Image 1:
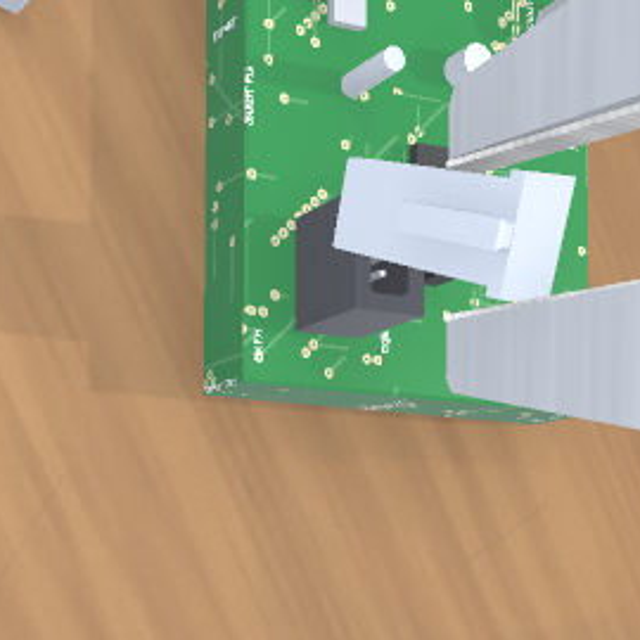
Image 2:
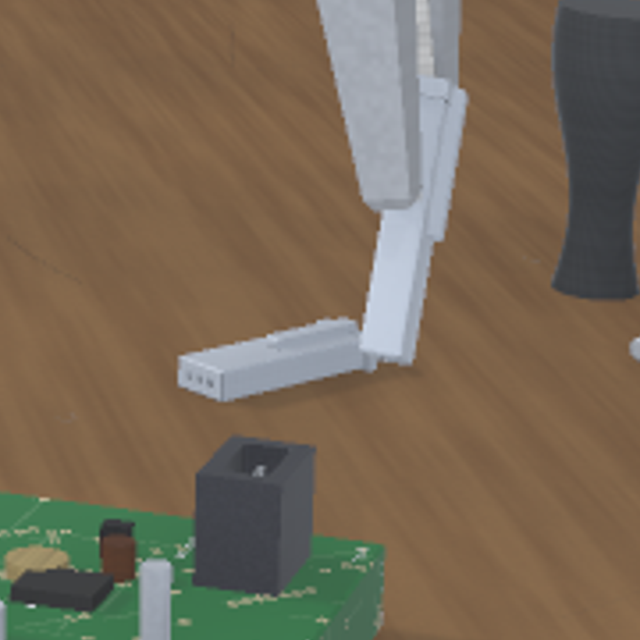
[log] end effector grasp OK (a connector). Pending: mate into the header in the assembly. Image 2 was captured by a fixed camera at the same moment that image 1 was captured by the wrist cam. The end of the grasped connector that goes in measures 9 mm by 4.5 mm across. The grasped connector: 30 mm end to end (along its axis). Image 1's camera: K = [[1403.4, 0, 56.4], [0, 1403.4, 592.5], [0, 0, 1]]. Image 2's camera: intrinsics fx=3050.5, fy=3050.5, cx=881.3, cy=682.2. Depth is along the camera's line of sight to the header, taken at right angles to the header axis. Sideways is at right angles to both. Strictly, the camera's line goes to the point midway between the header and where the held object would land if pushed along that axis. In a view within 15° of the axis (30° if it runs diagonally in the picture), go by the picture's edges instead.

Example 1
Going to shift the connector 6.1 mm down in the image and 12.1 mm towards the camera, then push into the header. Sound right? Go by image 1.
Not yet. That move goes the wrong way. Swing the connector's back end 18° up in the image and 12° away from the camera, pivoting on its tip. Roll it 2° clockwise, as seen from its back end. Shift the connector 6.1 mm down in the image and 12.1 mm away from the camera. Then push it straight in.
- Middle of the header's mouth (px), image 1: (390, 252)
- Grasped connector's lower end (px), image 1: (358, 204)
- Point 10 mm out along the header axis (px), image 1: (445, 229)
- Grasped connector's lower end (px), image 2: (385, 358)
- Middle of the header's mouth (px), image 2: (256, 459)
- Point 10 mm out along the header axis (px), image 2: (260, 371)
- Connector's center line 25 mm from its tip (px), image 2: (425, 127)
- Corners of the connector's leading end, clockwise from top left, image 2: (358, 351), (400, 358), (412, 366), (371, 359)
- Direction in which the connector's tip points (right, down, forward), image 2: [-0.17, 0.99, 0.01]
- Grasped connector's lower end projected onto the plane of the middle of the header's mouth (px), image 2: (379, 476)
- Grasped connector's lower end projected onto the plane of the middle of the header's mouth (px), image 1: (288, 238)

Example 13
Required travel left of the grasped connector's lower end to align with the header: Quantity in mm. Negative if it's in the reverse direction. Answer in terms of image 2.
+13.2

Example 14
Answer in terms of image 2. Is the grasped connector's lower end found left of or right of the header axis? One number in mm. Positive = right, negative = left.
+13.2
